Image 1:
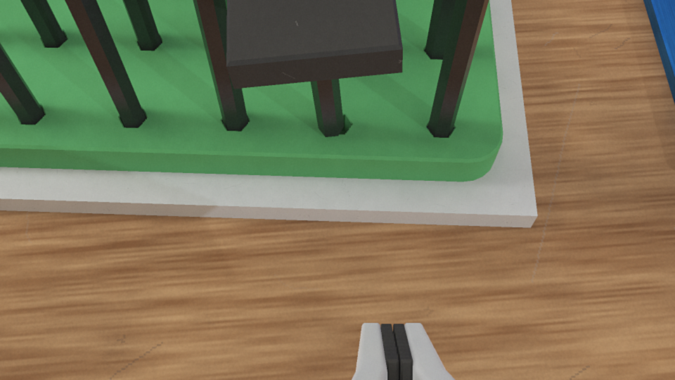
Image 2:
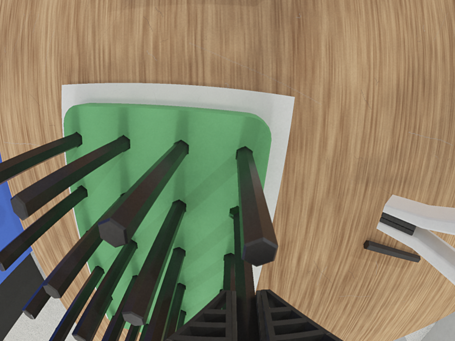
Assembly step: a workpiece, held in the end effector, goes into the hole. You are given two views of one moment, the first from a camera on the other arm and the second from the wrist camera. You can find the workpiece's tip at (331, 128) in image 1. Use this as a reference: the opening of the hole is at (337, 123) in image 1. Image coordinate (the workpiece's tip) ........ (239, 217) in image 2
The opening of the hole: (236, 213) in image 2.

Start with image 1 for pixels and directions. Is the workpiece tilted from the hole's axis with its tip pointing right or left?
right
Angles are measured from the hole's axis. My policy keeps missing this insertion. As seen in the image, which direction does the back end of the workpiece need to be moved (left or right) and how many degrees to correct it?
Right, 4 degrees
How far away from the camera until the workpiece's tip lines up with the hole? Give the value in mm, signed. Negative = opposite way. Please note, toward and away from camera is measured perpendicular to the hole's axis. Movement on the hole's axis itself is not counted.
1.9
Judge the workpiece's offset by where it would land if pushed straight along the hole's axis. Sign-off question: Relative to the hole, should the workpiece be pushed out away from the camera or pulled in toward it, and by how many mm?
Out away from the camera, 1.9 mm
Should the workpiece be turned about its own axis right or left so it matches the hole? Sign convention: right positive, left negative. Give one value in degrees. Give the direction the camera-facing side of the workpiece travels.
-6
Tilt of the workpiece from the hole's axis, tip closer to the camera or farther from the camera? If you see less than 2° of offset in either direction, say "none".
none
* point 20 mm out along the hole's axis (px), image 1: (338, 82)
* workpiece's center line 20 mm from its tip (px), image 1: (325, 88)
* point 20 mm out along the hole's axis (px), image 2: (237, 235)
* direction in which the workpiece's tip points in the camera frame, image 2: [0.00, -0.39, 0.92]
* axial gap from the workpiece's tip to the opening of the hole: 0.4 mm
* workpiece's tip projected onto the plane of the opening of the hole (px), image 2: (239, 216)
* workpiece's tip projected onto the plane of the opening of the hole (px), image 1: (331, 128)
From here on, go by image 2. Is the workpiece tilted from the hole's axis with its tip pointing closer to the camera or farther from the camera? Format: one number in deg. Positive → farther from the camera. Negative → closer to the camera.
-4
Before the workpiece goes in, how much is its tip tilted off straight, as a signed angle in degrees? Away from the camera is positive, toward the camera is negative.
-4°
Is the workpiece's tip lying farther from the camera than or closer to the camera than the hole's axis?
farther
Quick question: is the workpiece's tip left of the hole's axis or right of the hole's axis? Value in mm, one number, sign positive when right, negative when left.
1.7
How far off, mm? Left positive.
-1.7 mm
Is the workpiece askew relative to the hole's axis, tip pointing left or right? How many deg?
left, 1°
